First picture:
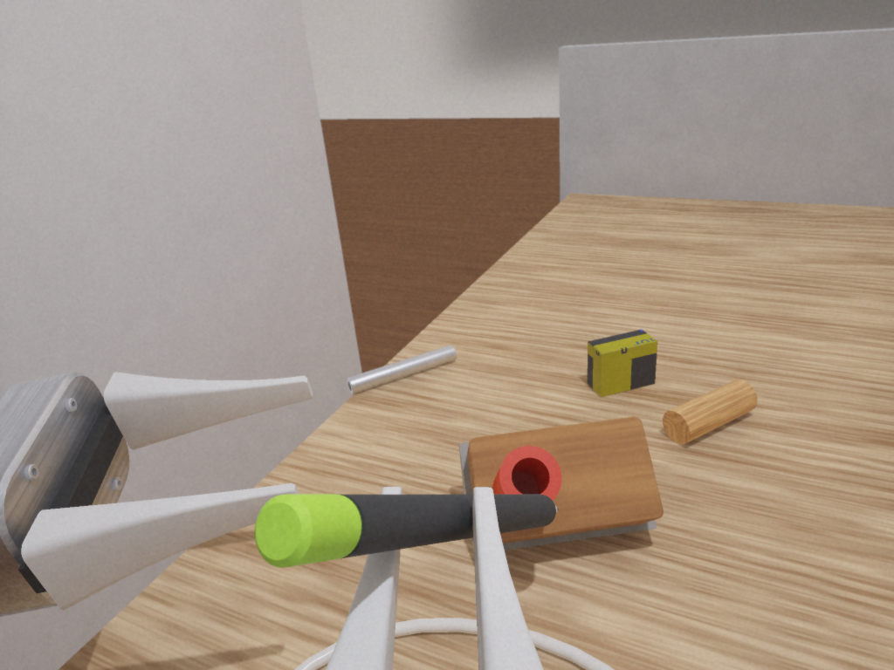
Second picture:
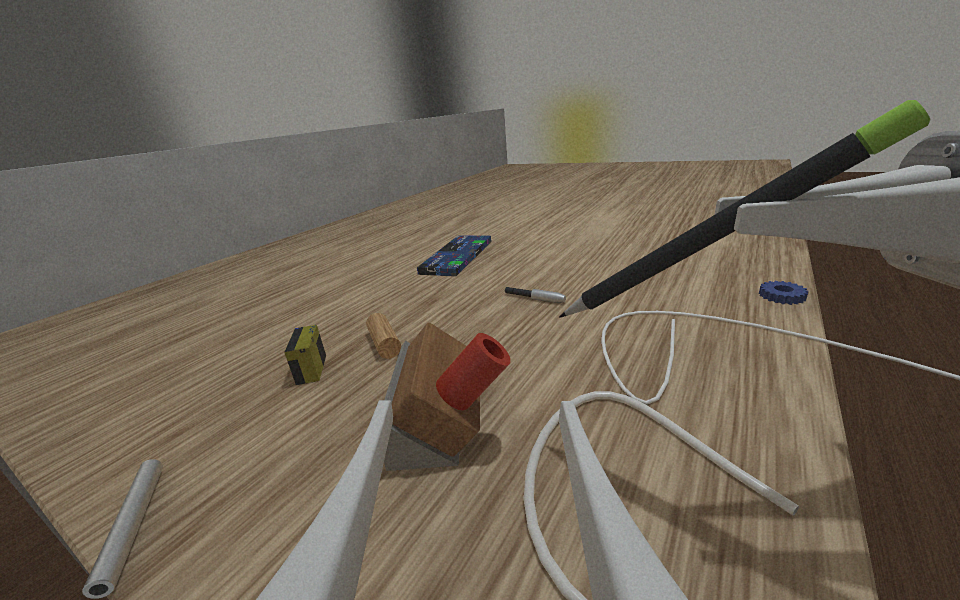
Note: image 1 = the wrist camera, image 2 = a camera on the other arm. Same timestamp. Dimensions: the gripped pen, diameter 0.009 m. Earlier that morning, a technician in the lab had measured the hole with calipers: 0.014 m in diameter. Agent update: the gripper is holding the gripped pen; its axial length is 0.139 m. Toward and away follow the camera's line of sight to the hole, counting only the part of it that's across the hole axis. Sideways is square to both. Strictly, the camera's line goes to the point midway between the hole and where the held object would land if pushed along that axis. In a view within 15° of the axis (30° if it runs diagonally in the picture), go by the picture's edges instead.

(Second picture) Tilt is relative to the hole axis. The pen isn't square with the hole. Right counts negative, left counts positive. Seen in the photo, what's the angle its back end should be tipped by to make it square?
13°
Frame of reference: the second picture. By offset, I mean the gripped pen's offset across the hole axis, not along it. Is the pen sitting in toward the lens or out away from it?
out
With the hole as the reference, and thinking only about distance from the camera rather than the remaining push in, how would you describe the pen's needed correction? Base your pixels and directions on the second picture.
Closer to the camera
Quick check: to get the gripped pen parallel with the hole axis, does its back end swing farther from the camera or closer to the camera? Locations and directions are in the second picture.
Farther
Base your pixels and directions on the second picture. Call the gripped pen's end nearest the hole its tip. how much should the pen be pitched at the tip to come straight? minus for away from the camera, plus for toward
+21°
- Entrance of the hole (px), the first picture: [530, 476]
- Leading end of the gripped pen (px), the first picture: [557, 509]
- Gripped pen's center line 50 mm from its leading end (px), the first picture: [505, 513]
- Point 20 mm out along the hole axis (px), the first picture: [537, 467]
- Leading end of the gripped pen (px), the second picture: [559, 317]
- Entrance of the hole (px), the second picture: [493, 348]
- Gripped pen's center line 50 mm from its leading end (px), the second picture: [645, 268]
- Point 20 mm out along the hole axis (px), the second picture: [518, 321]
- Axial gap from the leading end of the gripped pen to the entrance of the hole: 34.2 mm
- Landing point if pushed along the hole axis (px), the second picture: [516, 362]
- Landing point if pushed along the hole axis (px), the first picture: [541, 519]
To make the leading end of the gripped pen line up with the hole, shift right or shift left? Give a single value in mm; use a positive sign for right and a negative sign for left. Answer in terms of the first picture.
-3.3
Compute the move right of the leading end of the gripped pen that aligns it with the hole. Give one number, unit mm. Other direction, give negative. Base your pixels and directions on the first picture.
-3.3
